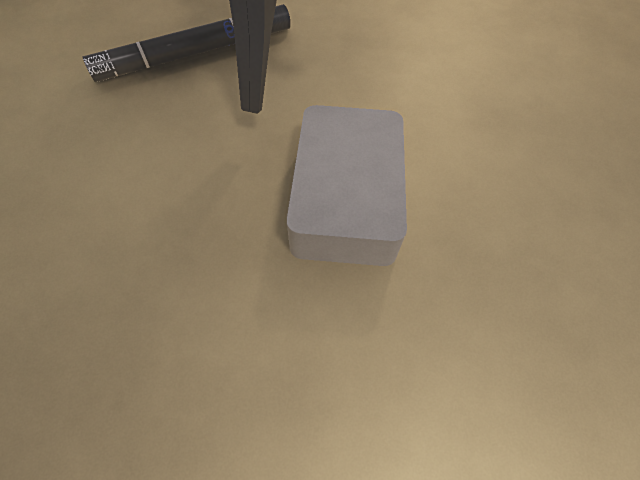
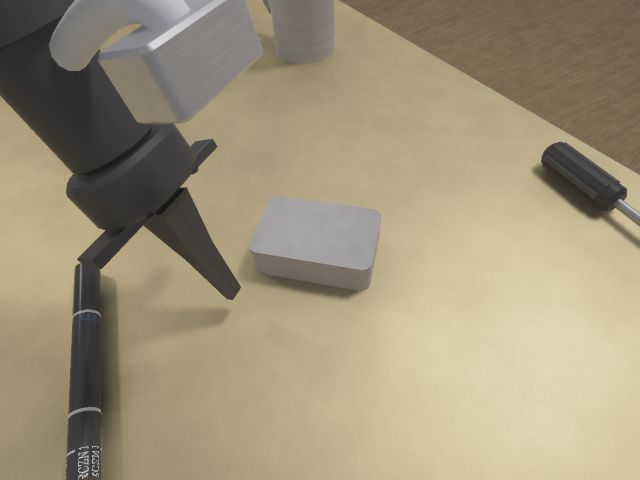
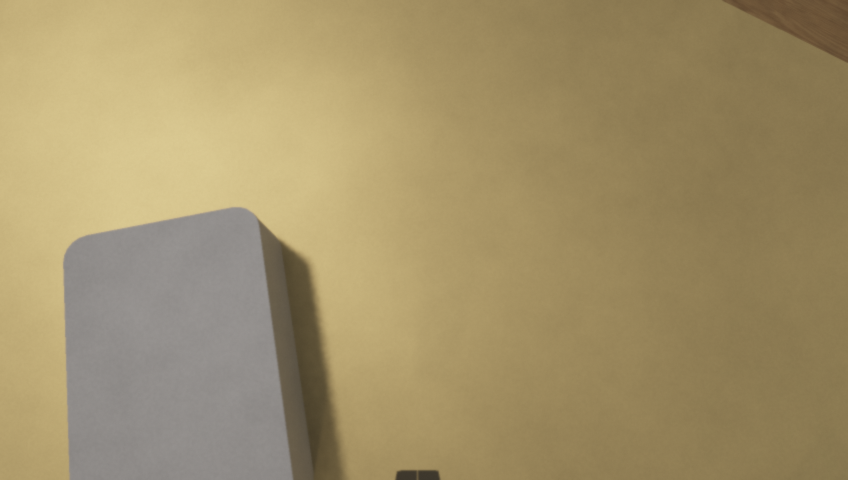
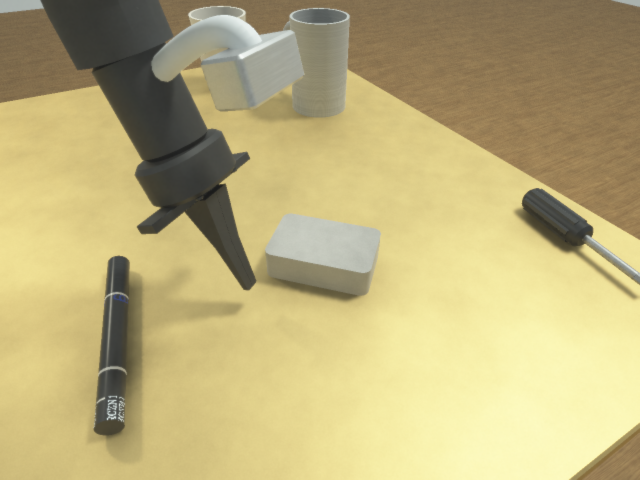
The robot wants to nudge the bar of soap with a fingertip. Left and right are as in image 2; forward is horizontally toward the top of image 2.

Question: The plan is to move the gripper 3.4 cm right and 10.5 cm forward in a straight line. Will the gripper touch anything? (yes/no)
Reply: yes
